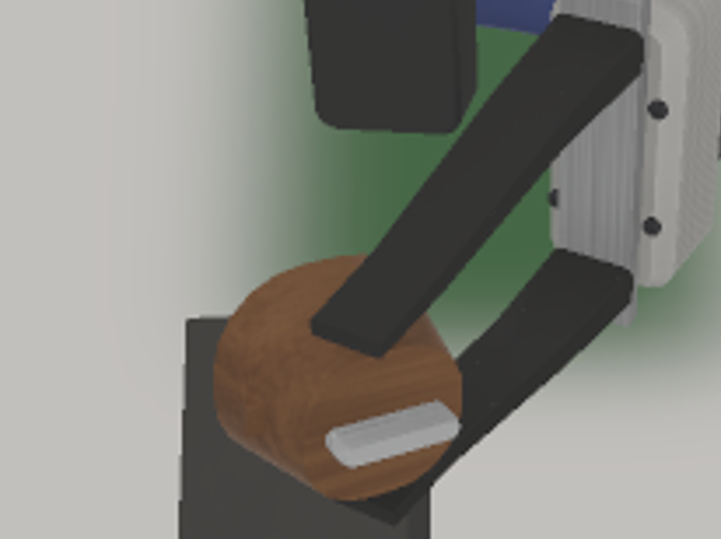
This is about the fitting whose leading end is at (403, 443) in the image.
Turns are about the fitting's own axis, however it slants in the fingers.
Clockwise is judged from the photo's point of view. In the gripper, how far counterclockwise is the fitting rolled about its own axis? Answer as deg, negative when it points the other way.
-10
